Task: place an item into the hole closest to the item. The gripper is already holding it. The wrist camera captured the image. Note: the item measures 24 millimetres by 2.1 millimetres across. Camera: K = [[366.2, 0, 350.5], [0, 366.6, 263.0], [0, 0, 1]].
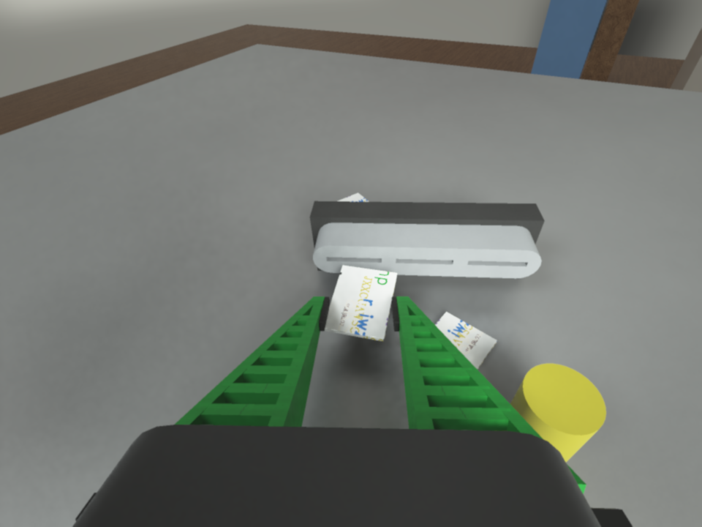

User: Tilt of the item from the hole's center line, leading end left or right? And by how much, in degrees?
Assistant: 8 degrees right

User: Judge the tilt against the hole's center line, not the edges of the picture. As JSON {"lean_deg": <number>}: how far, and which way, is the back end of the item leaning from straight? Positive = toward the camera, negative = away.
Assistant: {"lean_deg": -9}

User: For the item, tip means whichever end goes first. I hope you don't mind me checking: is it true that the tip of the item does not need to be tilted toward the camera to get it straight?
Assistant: Yes

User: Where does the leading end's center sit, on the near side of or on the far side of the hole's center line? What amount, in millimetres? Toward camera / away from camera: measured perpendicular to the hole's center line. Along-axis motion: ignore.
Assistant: 2 mm to the far side

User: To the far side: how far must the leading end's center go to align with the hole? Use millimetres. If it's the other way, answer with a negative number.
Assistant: -2

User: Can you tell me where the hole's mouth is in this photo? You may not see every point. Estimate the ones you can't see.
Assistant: (353,259)

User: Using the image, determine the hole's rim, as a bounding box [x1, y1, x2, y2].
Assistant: [326, 257, 381, 262]

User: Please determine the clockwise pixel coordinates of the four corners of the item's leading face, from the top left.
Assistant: (342,265), (397,272), (396,275), (343,268)

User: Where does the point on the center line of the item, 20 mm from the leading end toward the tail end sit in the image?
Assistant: (359,308)

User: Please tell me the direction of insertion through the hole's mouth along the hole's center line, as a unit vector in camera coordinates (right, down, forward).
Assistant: [0.09, -0.68, 0.73]

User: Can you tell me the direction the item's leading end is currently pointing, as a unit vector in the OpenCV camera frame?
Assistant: [0.23, -0.76, 0.61]

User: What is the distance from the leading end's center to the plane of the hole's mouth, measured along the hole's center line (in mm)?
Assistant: 3

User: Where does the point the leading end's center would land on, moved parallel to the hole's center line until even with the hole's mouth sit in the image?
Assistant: (369,264)

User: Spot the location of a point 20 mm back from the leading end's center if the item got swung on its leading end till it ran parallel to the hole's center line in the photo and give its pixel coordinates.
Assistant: (367,305)

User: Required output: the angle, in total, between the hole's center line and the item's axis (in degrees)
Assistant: 12
